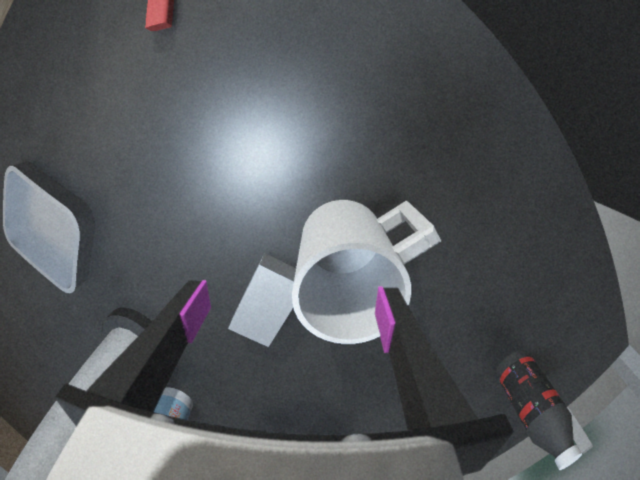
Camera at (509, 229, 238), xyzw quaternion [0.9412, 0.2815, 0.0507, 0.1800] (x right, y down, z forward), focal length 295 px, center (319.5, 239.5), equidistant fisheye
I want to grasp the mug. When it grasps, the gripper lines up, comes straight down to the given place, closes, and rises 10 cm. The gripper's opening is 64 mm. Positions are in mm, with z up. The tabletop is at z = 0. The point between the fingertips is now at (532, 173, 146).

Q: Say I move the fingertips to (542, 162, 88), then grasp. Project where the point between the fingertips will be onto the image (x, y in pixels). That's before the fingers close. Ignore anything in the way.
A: (304, 265)

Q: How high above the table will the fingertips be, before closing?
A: 88 mm

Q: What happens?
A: It's held firmly, and lifts cleanly.

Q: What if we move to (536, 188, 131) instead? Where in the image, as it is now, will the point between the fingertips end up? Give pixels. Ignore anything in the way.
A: (321, 256)

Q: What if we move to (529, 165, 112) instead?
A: (282, 268)

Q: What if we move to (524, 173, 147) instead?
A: (271, 289)

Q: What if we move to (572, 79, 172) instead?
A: (266, 474)

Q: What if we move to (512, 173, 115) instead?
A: (259, 239)

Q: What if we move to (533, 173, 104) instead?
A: (300, 253)

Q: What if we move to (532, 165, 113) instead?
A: (288, 272)

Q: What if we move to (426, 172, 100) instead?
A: (132, 149)
